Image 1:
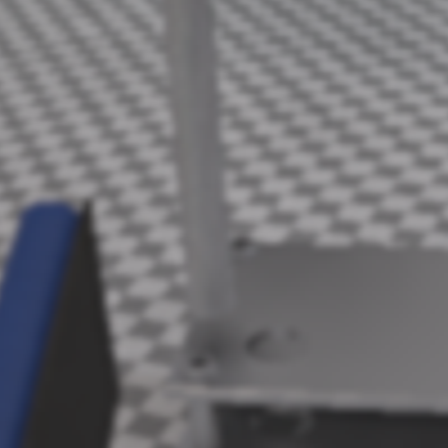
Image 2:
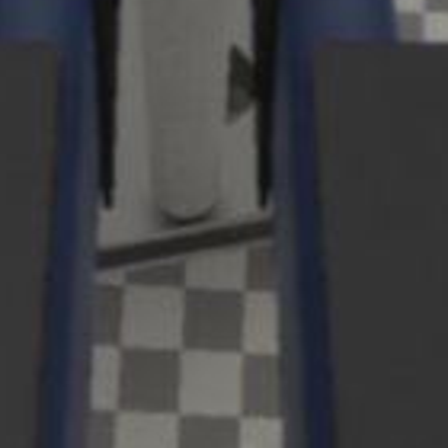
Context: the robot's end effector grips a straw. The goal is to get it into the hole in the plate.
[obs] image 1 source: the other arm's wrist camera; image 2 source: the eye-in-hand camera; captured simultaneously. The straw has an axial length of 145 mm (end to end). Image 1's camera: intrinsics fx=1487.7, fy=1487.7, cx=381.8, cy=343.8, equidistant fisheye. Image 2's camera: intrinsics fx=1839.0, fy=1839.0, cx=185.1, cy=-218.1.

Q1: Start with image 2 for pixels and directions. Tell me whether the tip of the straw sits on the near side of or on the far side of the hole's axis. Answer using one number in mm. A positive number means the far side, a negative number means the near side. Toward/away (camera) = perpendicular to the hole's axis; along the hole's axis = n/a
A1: -14.1

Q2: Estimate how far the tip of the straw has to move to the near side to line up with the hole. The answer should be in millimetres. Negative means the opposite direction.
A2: -14.1

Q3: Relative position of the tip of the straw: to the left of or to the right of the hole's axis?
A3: left

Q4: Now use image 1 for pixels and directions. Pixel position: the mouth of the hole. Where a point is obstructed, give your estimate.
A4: (277, 345)

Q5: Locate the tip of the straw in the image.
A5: (211, 306)

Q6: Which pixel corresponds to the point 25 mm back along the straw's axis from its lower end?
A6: (201, 185)

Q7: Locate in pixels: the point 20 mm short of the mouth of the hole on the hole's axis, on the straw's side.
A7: (271, 248)

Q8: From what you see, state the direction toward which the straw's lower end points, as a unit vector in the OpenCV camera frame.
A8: [0.01, 0.84, 0.54]

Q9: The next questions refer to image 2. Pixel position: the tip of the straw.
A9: (185, 182)

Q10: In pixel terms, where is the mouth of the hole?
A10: (211, 82)

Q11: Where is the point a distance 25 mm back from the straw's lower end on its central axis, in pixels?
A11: (185, 128)

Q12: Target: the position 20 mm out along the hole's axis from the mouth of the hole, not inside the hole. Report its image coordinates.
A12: (213, 34)

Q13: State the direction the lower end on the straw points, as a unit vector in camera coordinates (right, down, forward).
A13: [0.00, 0.44, 0.90]

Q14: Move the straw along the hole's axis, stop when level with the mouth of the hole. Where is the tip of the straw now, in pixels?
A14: (185, 190)

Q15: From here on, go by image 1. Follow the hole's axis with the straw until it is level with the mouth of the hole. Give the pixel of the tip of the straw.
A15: (213, 325)
